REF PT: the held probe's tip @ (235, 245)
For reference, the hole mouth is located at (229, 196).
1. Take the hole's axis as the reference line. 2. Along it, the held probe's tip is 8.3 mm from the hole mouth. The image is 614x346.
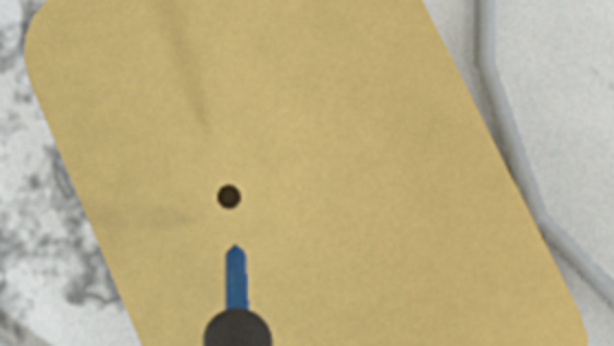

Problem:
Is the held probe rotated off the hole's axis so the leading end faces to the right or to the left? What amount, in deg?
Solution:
5.3 degrees right
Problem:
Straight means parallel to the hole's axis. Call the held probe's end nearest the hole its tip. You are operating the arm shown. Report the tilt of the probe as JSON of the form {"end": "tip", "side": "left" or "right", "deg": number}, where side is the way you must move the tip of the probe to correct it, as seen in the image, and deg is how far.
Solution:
{"end": "tip", "side": "left", "deg": 5.3}
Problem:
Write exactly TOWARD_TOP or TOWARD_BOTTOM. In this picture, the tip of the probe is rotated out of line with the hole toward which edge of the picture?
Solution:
TOWARD_TOP
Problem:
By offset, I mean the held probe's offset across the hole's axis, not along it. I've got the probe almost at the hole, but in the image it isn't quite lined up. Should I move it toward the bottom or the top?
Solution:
top
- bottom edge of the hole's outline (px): (229, 209)
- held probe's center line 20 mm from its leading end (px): (236, 306)
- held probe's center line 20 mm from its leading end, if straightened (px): (251, 249)
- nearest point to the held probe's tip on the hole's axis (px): (234, 196)
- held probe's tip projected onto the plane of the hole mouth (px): (229, 243)
